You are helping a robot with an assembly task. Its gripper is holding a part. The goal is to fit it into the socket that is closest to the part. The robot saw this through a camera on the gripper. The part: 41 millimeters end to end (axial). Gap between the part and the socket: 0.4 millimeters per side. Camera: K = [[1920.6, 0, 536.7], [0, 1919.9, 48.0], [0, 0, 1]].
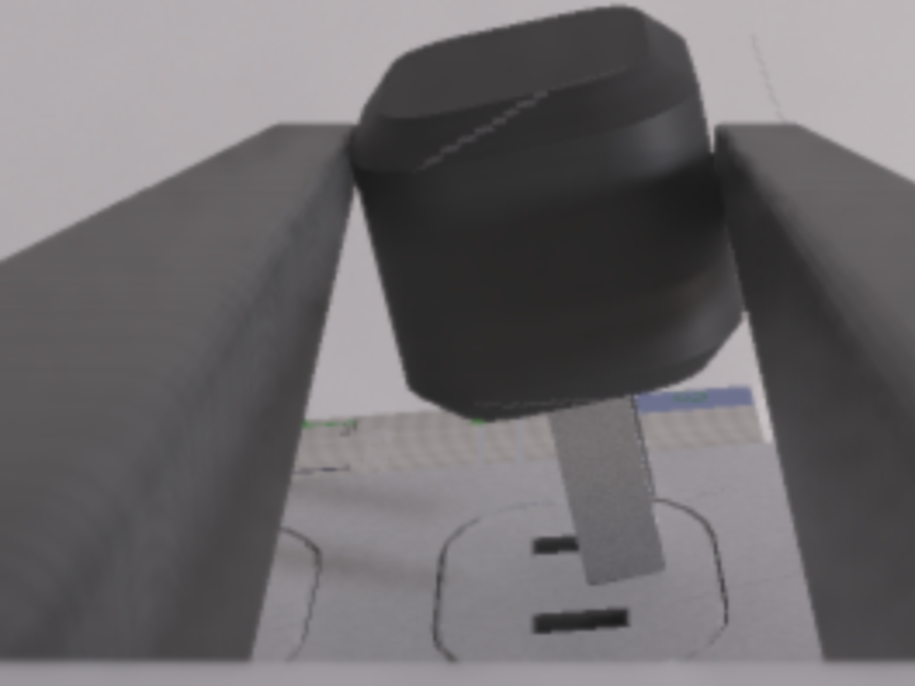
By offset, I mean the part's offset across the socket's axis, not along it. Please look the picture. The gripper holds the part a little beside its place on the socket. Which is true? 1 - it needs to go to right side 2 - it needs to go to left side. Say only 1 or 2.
2
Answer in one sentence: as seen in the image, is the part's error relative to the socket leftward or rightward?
Its error is rightward.
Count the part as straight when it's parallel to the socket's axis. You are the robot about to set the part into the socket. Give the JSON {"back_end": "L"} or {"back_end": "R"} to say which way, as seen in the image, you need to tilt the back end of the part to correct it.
{"back_end": "R"}
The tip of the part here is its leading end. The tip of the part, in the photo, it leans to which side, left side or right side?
right
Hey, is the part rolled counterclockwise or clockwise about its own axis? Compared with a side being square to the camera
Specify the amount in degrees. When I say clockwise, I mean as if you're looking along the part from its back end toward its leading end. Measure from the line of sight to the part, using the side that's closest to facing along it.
4° clockwise
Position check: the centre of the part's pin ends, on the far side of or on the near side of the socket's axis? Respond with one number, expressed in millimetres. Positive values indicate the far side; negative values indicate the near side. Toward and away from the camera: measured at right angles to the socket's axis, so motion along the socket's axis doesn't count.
-1
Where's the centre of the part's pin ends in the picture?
(623,536)
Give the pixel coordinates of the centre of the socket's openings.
(578,580)
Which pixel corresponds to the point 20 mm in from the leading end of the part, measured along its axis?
(572,313)
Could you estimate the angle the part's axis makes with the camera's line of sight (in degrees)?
62
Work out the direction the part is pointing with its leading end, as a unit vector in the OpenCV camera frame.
[0.21, 0.95, 0.24]
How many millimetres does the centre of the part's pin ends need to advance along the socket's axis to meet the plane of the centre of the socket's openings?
4 mm
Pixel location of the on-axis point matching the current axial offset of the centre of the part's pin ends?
(574,536)
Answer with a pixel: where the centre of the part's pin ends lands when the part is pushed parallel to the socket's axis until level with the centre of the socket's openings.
(627,580)
